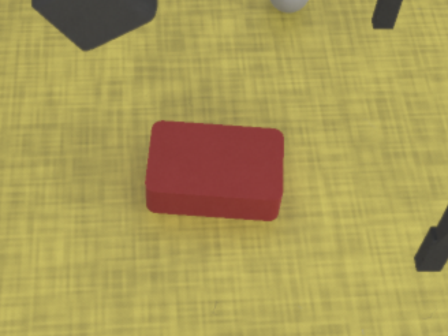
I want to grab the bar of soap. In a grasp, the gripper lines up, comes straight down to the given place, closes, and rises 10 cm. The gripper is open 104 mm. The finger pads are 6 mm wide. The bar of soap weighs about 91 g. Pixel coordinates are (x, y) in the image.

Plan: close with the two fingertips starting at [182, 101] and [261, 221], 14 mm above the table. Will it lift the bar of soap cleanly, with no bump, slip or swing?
Yes.
